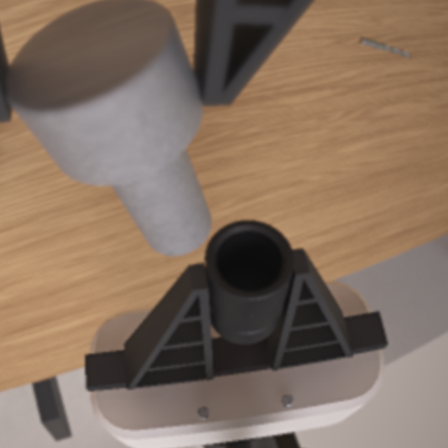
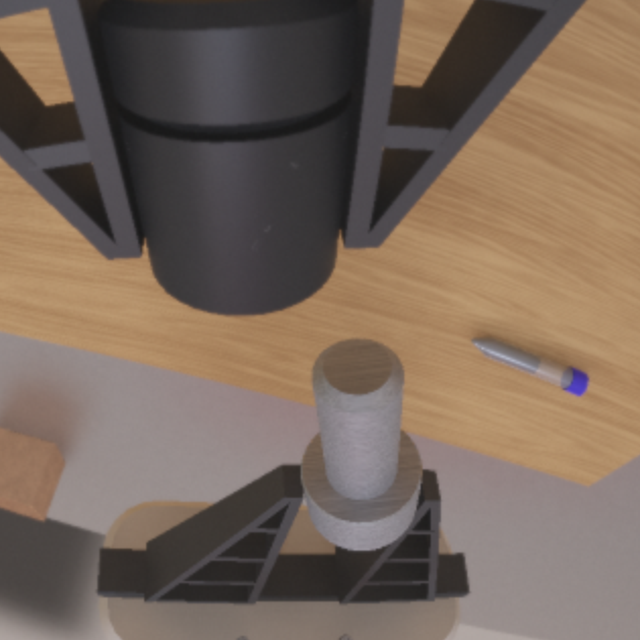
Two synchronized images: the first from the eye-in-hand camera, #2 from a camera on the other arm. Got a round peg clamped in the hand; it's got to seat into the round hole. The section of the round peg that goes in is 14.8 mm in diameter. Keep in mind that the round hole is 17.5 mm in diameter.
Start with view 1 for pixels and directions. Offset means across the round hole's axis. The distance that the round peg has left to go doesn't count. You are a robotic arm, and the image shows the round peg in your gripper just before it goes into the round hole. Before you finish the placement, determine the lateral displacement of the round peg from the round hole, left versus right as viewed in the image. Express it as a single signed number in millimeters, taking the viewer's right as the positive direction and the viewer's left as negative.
-16.2 mm
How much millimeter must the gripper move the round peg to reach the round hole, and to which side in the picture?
16.2 mm to the right
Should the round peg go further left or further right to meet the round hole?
right
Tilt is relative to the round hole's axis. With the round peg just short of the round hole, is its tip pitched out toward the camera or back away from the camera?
Back away from the camera
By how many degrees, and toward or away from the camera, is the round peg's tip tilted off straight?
2 degrees, away from the camera.
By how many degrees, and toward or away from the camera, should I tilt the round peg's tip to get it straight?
2 degrees, toward the camera.
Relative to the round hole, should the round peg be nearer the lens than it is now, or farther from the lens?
Farther
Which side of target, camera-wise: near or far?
Near.
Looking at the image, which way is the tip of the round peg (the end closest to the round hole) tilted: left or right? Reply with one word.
right
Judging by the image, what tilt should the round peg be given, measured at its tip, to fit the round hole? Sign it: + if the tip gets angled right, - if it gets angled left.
-9°
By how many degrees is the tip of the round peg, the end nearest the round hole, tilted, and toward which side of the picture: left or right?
9° to the right
